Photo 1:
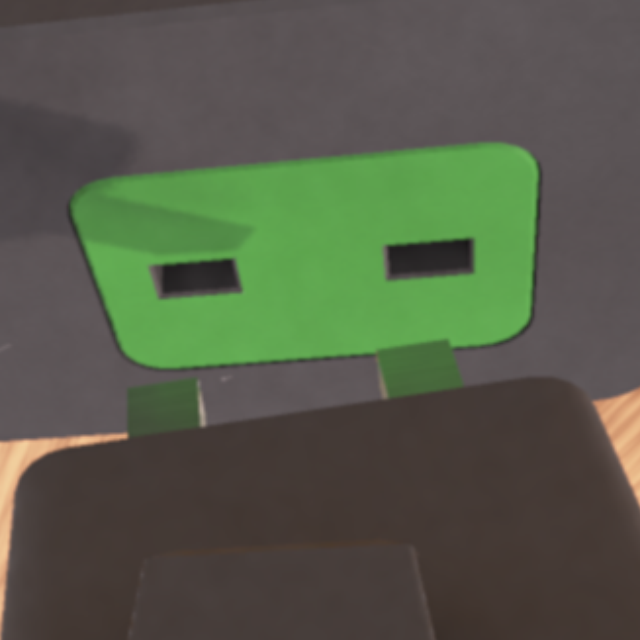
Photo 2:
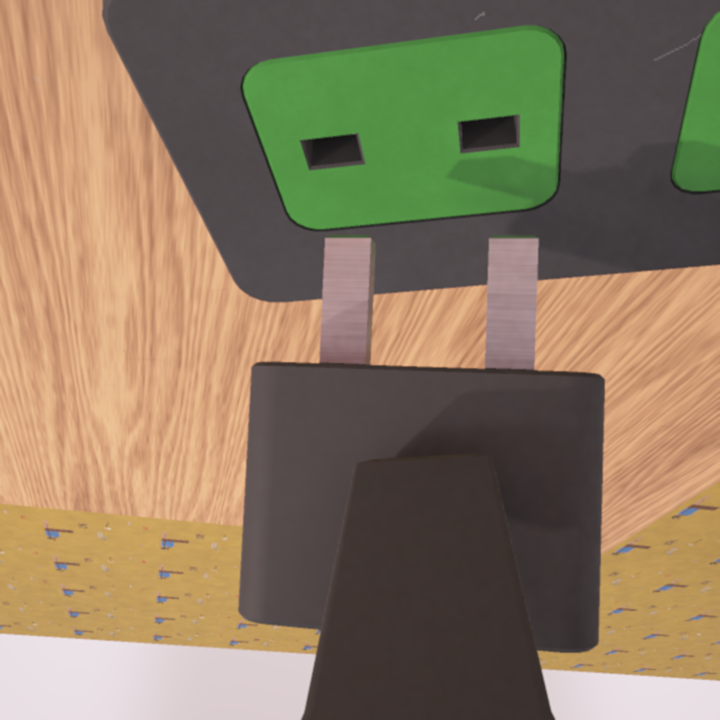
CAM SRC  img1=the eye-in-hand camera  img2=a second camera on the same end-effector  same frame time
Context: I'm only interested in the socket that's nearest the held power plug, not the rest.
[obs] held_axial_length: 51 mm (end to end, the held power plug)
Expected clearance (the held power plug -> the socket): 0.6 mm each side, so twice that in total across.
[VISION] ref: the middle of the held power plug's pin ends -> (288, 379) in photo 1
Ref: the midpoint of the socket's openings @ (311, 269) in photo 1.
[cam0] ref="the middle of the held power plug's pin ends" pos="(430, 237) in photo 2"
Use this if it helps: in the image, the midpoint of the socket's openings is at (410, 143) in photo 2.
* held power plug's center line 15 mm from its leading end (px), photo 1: (305, 480)
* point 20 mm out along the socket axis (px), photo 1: (319, 457)
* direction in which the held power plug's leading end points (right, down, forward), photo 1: [-0.02, -0.53, 0.85]
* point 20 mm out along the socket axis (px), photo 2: (412, 256)
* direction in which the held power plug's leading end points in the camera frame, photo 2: [0.04, -1.00, 0.07]
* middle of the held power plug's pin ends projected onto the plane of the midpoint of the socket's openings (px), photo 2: (428, 161)
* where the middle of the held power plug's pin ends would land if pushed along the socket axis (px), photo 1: (284, 248)
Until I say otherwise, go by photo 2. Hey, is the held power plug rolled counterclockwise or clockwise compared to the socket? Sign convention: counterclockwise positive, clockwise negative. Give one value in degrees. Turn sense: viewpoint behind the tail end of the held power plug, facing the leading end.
0
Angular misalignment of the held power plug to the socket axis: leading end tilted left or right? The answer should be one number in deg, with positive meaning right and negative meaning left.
+4
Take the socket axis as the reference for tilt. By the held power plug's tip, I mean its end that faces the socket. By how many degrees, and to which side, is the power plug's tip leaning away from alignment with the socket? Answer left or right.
4 degrees, right
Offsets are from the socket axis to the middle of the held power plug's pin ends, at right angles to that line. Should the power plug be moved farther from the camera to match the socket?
No
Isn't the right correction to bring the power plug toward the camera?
Yes
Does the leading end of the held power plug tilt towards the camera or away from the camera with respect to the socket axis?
towards
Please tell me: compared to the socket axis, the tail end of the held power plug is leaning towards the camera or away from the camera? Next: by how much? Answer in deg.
27° away
